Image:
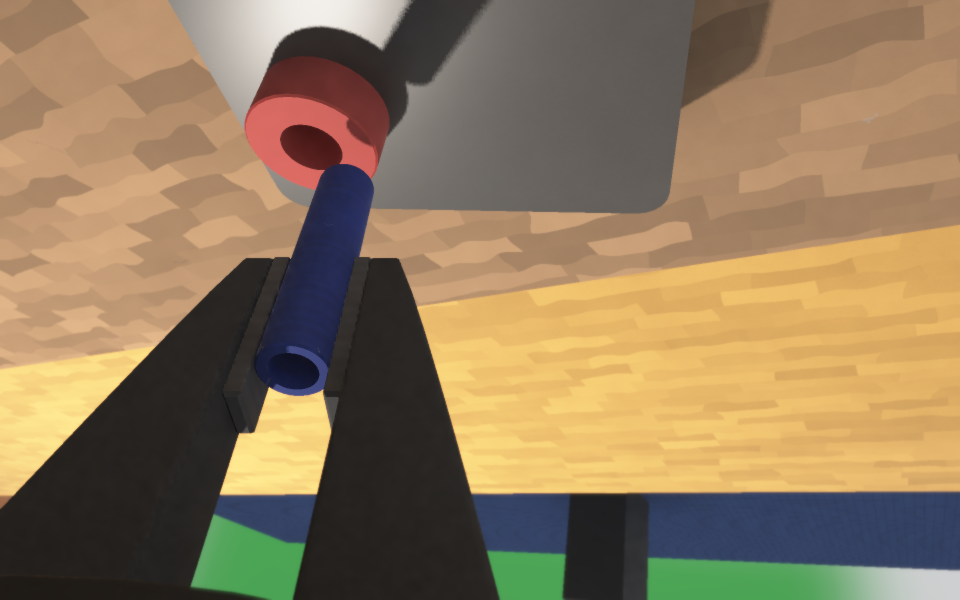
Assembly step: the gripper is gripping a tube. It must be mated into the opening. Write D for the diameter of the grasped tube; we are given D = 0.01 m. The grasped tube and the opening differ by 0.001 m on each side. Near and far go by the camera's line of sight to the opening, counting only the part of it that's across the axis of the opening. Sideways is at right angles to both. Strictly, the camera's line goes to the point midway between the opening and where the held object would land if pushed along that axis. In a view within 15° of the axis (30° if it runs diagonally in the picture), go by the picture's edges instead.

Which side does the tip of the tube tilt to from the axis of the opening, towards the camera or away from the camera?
away
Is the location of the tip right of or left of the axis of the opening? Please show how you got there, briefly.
Tip at (346, 188), opening at (311, 148)
Gap along the axis ≈ 8.6 mm
Pushed straight in, it lands at (357, 154)
Its miss has a component of 45.5 px right
Scale that way ≈ 5.47 px/mm
Offset = 45.5 / 5.47 = 8.3 mm
Final answer: right
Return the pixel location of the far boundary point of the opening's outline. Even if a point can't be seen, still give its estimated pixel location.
(305, 166)
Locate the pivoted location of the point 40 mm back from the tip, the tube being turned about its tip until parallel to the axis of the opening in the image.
(281, 387)
